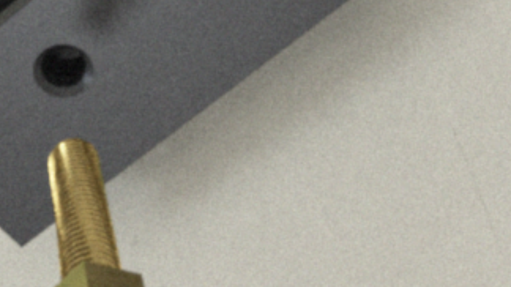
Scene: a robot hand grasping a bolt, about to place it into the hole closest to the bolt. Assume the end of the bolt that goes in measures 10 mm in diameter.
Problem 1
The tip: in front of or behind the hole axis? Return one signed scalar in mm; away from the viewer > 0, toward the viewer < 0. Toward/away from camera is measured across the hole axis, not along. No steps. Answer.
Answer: -3.7
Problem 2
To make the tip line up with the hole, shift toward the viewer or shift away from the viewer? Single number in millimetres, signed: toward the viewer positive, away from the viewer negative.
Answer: -3.7
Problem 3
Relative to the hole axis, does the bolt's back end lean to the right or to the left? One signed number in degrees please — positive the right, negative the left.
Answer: 5
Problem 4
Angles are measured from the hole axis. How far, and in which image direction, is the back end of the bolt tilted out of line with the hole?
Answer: 5° to the right
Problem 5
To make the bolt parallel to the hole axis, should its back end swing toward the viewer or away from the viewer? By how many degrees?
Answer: 8° away
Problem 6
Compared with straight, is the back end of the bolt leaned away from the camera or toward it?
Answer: Toward the camera
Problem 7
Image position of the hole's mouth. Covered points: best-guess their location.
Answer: (63, 71)
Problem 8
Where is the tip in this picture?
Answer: (74, 160)
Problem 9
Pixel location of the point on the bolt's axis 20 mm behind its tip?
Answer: (81, 209)
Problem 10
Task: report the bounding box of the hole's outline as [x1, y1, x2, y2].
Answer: [40, 50, 86, 91]
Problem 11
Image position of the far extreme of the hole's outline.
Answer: (62, 91)
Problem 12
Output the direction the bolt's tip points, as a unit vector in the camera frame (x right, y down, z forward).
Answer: [-0.09, -0.23, 0.97]
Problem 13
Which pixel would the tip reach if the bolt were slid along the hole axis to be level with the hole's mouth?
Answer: (78, 58)
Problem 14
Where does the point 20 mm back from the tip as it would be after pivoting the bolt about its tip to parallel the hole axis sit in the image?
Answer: (71, 222)
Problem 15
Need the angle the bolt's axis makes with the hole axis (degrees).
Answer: 9
